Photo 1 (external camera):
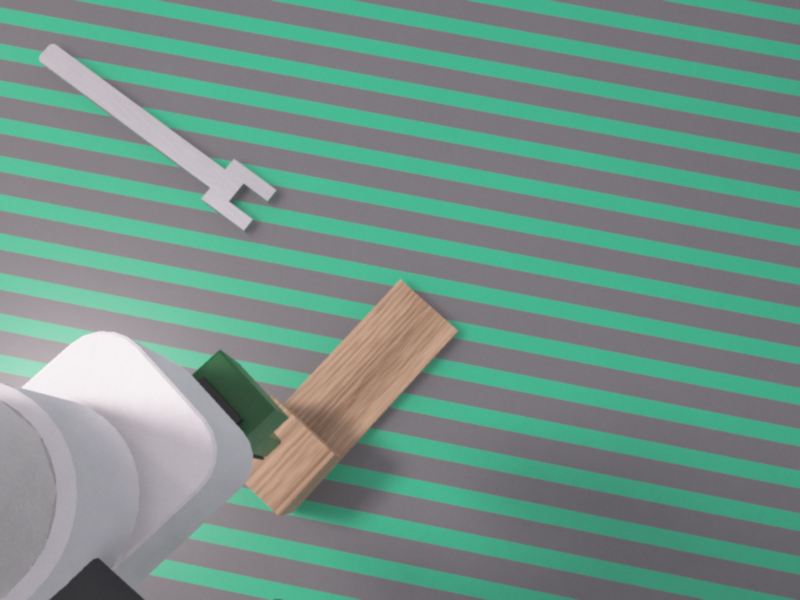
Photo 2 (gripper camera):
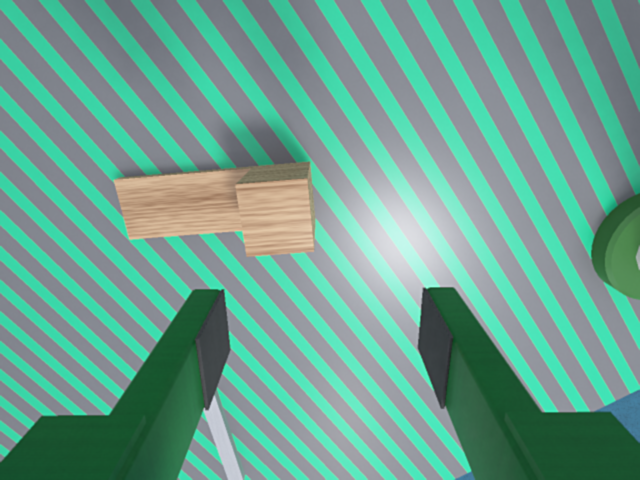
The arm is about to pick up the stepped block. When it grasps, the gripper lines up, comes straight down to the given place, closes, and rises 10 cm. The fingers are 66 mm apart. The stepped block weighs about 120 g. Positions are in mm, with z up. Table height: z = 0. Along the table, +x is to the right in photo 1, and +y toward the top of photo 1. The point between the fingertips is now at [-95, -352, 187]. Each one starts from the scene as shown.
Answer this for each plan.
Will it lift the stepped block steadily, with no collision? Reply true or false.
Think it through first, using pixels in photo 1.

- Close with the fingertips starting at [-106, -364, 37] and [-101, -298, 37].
Open fingertips: [223, 514] and [235, 398]
Their height above the table: 37 mm
Way in: clear.
The fingers overlap it by 31 mm from their tips.
They meet a corner or a slope.
That's too steep for friction to hold.
Answer: false

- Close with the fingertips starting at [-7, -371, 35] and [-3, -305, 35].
Open fingertips: [395, 527] and [404, 411]
Their height above the table: 35 mm
Way in: clear.
Between the pads: nothing. They close 24 mm to the side of it.
Answer: false

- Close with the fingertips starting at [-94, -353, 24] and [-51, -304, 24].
Open fingertips: [247, 494] and [323, 409]
Their height above the table: 24 mm
Way in: clear.
The fingers overlap it by 44 mm from their tips.
Width at the pads: 44 mm
Once gripped, the pads press on it head-on.
Weight: about 120 g
Center of mass: [307, 431], 20 mm horizontally from the middle of where it's gripped
The pads can hold that.
Answer: true
